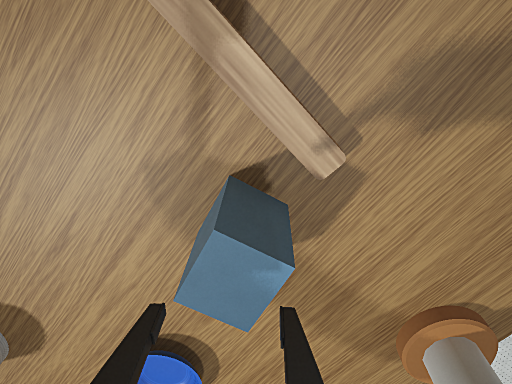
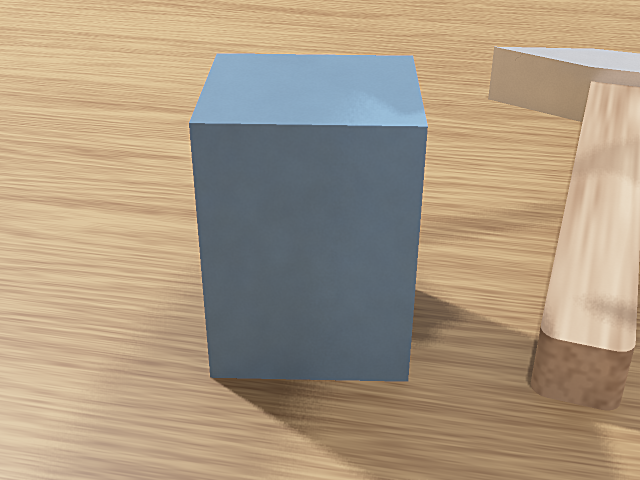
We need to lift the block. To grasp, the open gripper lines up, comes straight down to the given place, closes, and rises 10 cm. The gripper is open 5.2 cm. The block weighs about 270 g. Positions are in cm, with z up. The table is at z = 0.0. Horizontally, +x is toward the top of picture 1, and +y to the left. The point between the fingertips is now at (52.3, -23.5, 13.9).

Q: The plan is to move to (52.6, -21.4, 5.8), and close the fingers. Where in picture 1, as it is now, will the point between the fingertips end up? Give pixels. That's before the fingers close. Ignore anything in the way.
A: (206, 218)

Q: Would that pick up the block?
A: No

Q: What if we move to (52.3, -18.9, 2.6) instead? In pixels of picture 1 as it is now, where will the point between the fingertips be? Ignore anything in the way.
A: (181, 199)

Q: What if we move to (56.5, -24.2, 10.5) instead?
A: (241, 195)

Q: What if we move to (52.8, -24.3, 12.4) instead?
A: (242, 280)

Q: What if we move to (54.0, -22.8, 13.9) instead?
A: (204, 278)
